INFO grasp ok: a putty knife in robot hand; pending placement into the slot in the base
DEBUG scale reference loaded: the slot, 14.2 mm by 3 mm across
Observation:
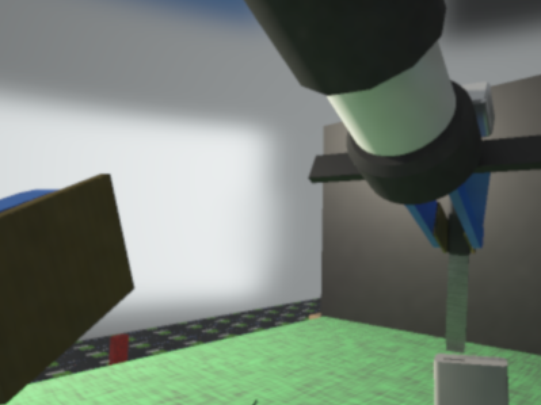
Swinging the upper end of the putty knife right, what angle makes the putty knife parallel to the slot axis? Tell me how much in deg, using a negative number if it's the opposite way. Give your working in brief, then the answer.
Tip at (455, 351)
50 mm back along its center line: (458, 277)
If it were straight, that would be at (453, 275)
The difference has a component of 4.7 px right
At about 1.48 px/mm, that's 4.7 / 1.48 = 3.2 mm
Its upper end leans asin(3.2 / 50) = 4° that way, so its tip points left
So: -4
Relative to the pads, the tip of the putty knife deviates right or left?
left
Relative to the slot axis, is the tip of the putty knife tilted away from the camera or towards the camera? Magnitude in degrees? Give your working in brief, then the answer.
If it were straight, the putty knife would be seen about 74° from end-on
It's seen about 68° from end-on
Its upper end leans 74 - 68 = 6° towards the camera, so its tip points away from the camera
So: away, 6°
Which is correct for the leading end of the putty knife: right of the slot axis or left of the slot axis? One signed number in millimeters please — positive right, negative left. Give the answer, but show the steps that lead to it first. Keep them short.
Tip at (455, 351), slot at (454, 359)
Gap along the axis ≈ 3.4 mm
Pushed straight in, it lands at (455, 356)
Its miss has a component of 1.1 px right
Scale that way ≈ 1.52 px/mm
Offset = 1.1 / 1.52 = 0.7 mm
So: 0.7
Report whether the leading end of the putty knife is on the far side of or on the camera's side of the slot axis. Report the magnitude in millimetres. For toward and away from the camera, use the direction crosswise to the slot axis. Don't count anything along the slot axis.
Unclear from this view: probably between 4.0 mm to the far side and 16.0 mm to the far side. A closer look or another angle would help.
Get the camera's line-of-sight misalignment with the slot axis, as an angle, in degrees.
73°
